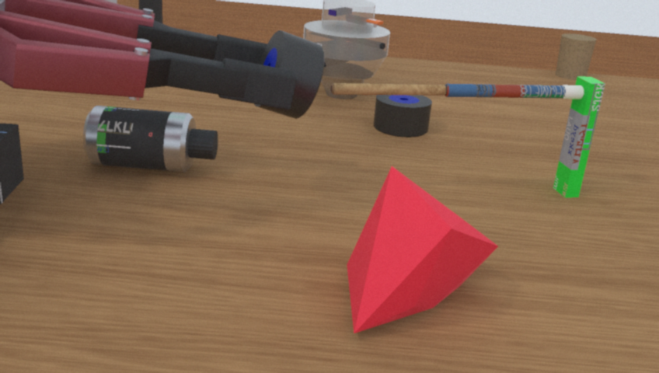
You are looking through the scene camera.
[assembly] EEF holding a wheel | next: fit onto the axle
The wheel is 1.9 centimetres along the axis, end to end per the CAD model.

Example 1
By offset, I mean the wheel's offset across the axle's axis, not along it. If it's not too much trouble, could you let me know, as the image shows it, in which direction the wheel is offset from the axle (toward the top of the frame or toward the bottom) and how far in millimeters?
Toward the top of the frame, 3 mm
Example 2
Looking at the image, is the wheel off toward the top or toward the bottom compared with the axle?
It's off toward the top of the image.
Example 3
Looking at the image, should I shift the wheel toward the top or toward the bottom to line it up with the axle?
Shift it toward the bottom of the image.
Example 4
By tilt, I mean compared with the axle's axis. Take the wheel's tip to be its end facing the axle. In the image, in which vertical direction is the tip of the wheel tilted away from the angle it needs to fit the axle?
Down
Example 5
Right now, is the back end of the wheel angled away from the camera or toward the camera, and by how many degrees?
Toward the camera, 9 degrees
